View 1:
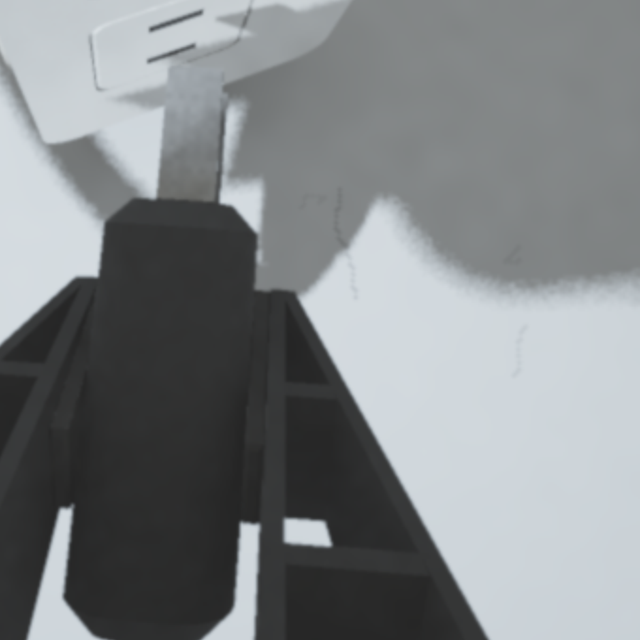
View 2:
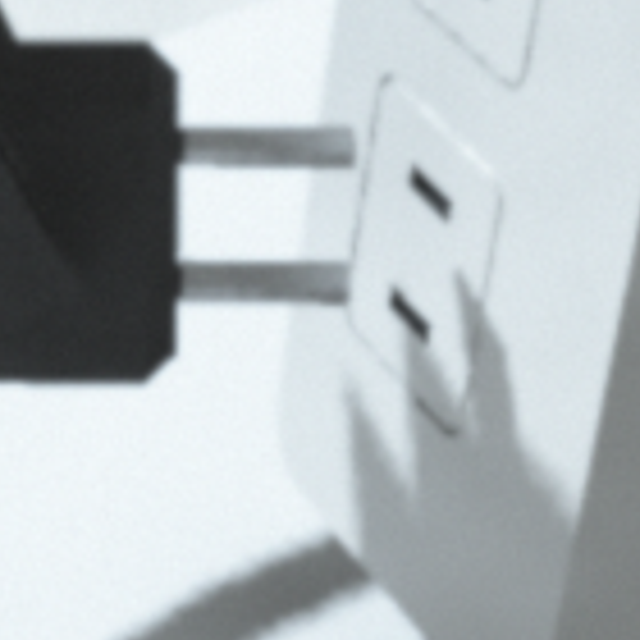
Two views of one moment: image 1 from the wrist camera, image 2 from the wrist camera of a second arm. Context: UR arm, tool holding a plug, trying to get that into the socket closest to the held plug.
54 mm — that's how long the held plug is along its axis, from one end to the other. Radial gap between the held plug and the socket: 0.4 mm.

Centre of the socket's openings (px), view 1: (173, 37)
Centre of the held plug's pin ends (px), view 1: (200, 79)
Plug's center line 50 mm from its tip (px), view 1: (161, 550)
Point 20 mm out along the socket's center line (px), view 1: (231, 182)
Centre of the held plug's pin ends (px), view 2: (353, 215)
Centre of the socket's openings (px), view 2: (419, 255)
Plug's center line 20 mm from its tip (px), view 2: (122, 213)
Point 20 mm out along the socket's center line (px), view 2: (219, 289)
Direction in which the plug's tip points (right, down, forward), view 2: [1.00, 0.01, 0.03]
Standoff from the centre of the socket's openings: 7.8 mm
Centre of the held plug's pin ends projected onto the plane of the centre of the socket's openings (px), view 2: (429, 203)
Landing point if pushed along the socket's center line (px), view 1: (177, 22)

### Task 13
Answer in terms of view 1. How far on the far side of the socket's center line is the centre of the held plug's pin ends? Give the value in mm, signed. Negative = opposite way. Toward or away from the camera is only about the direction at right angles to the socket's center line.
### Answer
-5.4

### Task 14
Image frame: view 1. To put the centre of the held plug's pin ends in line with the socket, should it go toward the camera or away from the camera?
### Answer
Away

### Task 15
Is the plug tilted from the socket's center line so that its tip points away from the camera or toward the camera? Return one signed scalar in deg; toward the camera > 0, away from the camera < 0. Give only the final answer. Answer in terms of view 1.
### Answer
0.9

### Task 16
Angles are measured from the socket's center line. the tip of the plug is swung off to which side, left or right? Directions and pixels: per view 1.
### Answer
right

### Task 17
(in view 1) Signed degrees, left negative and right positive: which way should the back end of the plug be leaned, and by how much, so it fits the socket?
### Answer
+26.2°

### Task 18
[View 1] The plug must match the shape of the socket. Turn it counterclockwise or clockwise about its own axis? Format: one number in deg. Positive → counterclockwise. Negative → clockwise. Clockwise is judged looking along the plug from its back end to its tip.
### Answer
-9.3
